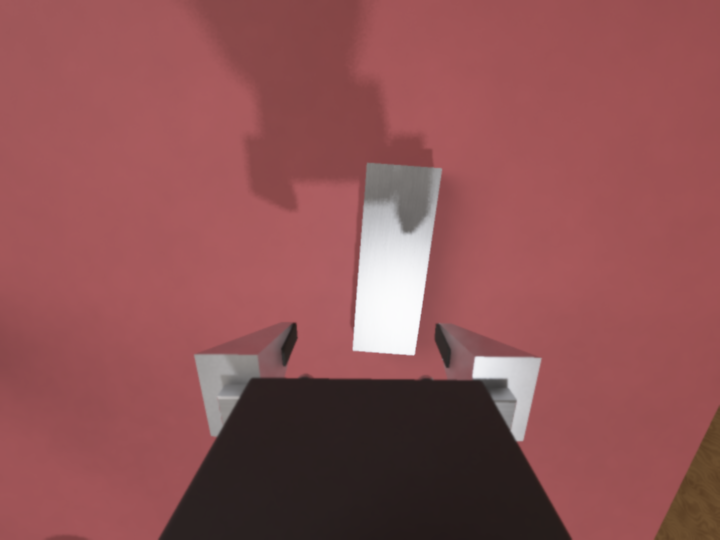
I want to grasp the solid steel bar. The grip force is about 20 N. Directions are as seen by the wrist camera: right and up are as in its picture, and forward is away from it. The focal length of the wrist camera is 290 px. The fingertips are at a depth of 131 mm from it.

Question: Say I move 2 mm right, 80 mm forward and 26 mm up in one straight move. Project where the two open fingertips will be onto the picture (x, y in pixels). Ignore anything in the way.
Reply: (323, 271) and (408, 272)

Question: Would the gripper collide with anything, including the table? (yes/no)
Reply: yes
